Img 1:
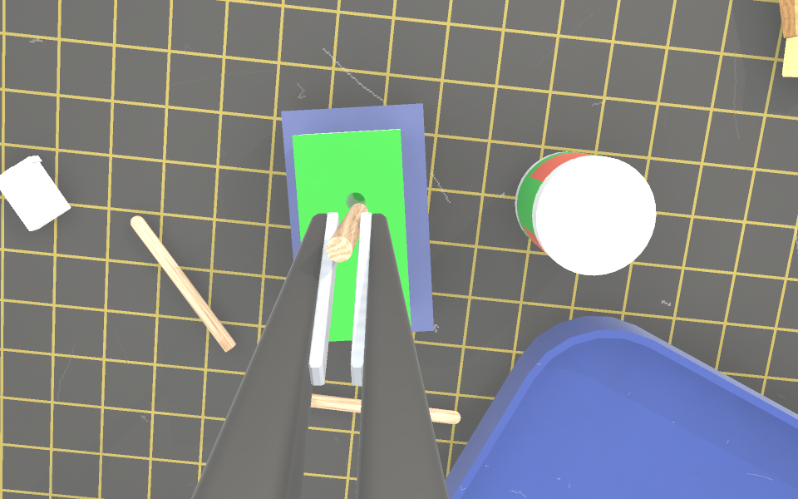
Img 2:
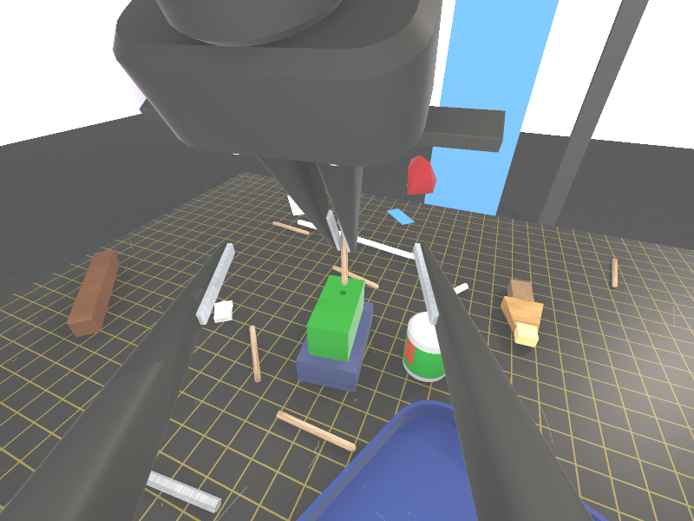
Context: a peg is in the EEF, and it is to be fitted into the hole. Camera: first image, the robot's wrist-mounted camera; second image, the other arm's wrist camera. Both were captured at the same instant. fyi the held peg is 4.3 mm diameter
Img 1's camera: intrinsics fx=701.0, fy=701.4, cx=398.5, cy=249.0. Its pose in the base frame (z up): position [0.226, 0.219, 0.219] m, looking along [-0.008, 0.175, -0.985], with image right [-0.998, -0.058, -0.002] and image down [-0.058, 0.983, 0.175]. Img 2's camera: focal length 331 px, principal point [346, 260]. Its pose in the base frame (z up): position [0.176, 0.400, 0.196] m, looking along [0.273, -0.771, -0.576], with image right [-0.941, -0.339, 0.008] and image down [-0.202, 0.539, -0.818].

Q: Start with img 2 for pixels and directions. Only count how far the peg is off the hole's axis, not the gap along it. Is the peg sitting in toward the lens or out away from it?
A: in
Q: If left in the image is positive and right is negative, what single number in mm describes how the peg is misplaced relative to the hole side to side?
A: -1 mm
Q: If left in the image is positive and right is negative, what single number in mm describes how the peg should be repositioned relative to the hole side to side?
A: +1 mm
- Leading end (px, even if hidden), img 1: [359, 211]
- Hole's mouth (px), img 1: [355, 202]
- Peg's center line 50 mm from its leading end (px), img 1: [340, 248]
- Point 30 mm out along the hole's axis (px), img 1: [346, 218]
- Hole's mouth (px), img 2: [343, 292]
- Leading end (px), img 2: [344, 284]
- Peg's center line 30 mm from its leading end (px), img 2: [344, 246]
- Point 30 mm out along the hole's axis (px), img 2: [343, 256]
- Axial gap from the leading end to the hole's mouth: 9 mm
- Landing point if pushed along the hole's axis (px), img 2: [344, 294]
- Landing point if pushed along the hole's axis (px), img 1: [361, 207]
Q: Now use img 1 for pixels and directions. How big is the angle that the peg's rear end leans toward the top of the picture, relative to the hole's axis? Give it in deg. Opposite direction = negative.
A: 0
